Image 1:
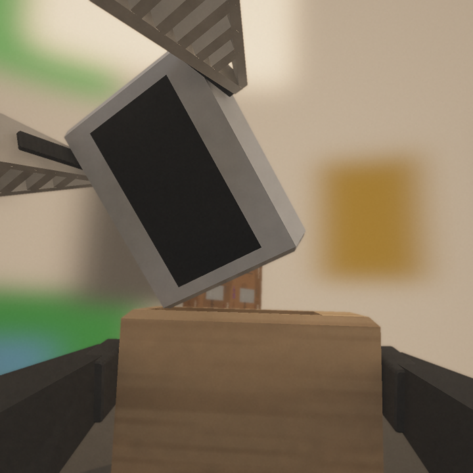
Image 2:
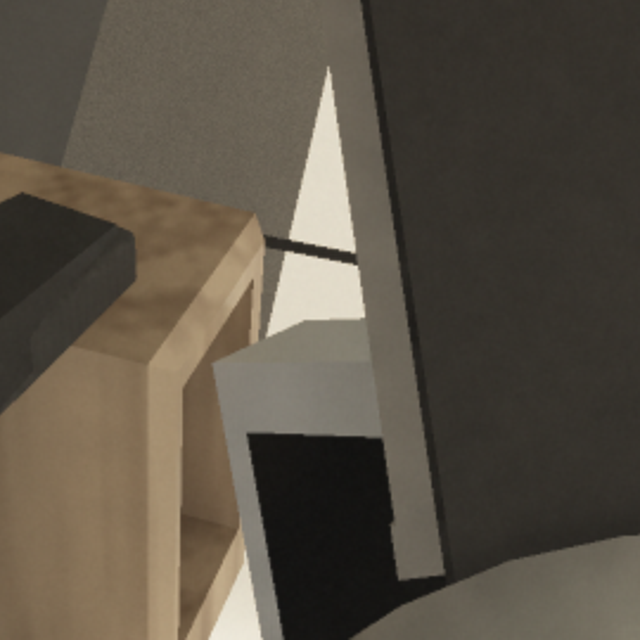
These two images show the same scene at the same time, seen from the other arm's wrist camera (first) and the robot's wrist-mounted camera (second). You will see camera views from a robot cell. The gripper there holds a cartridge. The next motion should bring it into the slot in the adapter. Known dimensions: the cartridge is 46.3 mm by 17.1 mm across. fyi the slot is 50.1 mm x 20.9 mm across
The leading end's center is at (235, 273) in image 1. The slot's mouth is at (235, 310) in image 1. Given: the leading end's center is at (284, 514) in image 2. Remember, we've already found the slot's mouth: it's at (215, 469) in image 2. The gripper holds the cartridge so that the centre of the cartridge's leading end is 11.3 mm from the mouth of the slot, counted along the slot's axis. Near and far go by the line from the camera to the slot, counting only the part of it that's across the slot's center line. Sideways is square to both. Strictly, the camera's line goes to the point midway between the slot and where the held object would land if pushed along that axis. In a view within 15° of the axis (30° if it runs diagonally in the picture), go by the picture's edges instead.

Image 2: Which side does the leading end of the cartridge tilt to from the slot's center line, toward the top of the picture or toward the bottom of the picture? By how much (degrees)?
7° down
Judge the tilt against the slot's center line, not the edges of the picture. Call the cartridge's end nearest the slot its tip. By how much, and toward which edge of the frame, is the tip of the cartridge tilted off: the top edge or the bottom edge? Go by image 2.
7° toward the bottom edge
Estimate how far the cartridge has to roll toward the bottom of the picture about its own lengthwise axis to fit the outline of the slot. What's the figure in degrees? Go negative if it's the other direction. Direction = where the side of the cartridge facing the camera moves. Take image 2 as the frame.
20
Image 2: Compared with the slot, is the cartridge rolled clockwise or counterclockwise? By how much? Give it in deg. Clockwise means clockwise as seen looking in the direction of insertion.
20° clockwise
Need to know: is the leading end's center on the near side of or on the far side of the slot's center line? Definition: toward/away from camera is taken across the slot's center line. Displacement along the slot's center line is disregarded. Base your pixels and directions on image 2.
Near side
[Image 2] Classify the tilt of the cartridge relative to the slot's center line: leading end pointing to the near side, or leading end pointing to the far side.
Far side
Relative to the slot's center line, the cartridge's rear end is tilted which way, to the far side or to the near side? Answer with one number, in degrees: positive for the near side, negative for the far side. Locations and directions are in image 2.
32
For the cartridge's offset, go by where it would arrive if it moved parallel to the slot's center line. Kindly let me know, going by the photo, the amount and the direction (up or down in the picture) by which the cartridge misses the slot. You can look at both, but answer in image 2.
Down, 3.1 mm
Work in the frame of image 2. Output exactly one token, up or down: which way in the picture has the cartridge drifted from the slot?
down
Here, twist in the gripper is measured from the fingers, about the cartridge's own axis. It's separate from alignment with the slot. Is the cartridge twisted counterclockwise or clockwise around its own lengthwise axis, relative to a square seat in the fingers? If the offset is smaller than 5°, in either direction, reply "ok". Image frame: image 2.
ok
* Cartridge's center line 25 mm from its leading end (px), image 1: (195, 201)
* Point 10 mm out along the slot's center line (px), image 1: (236, 278)
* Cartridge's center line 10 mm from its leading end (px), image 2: (343, 519)
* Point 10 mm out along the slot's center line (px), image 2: (285, 487)
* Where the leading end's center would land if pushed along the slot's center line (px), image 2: (202, 492)
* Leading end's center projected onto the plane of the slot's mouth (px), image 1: (234, 311)
